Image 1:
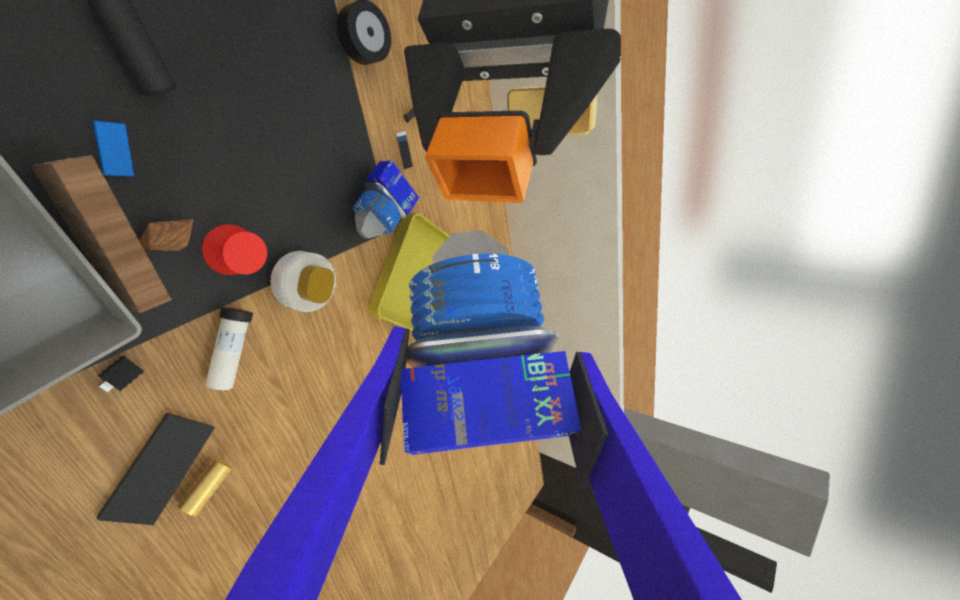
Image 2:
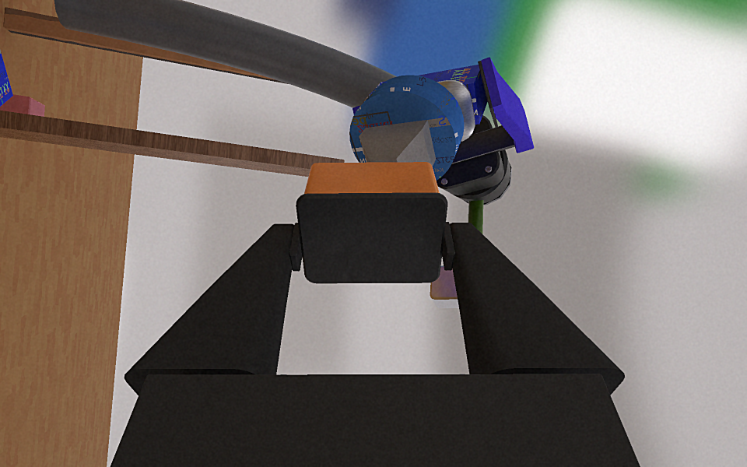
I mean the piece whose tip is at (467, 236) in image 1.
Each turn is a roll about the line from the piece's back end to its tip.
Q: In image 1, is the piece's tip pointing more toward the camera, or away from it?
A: away
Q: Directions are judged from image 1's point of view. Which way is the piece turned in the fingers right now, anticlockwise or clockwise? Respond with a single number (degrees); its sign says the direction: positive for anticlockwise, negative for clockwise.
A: 7
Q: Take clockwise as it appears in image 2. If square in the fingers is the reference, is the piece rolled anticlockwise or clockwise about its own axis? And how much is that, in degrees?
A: clockwise, 7°
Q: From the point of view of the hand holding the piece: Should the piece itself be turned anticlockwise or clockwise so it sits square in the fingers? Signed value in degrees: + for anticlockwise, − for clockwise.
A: -7
